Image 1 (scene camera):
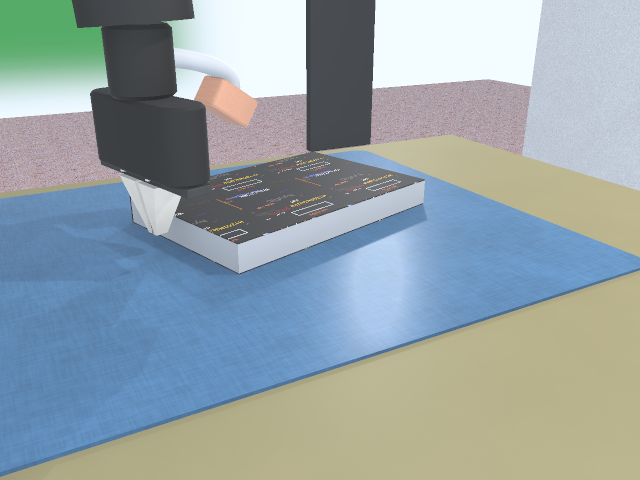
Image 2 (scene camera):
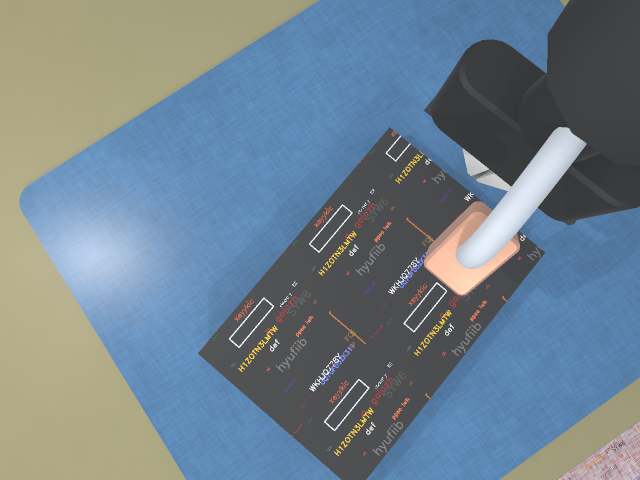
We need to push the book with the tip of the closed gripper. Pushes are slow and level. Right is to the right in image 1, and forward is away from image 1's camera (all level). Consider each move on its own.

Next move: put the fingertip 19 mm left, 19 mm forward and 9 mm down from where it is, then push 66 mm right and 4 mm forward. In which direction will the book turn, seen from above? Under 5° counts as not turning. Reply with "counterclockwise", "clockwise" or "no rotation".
counterclockwise

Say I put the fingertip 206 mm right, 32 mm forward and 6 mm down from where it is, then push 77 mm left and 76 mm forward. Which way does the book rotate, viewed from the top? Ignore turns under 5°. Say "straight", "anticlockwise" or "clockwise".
anticlockwise

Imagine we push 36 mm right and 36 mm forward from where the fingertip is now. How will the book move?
It slides along with almost no turn.

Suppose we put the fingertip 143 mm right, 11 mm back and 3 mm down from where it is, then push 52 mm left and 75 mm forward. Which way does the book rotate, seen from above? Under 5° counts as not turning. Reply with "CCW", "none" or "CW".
CW

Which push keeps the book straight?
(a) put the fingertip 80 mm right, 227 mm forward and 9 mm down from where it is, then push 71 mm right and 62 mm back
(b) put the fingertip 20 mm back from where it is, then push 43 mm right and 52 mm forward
(b)

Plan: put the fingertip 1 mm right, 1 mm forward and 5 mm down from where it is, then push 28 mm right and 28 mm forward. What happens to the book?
It slides along with almost no turn.
